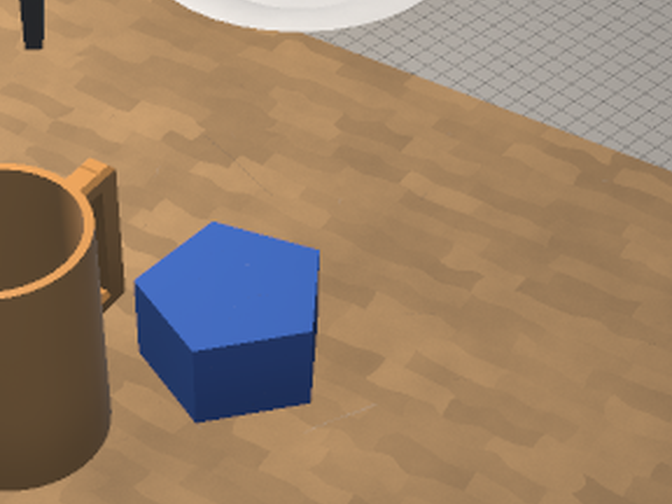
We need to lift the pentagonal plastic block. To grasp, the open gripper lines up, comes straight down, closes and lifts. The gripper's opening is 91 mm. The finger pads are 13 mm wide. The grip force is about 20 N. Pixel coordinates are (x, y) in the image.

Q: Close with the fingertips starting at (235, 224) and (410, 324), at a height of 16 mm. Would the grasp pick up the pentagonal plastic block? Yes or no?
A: No
